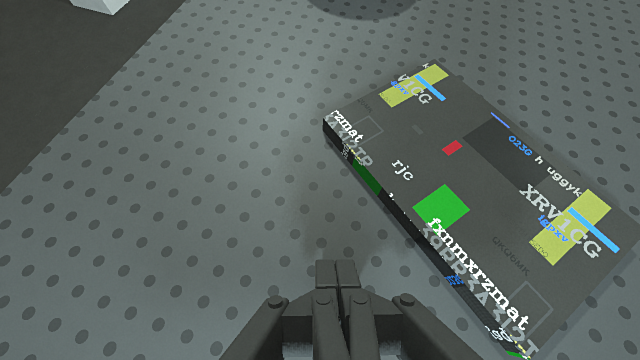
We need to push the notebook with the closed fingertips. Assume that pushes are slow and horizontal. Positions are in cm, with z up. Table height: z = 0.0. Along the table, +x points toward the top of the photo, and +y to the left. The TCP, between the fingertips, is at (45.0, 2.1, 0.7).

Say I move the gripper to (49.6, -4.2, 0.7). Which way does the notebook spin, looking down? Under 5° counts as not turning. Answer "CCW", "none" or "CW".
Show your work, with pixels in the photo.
The push goes from (334, 277) to (455, 183).
In the photo, it goes mostly right.
The center of mass is at (463, 173).
The push's line passes through the center of mass.
Pushing right, through the center of mass, slides it with almost no turn.
Answer: none

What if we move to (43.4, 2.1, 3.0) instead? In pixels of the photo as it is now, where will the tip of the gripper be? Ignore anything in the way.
(340, 323)

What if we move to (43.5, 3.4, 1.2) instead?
(303, 318)
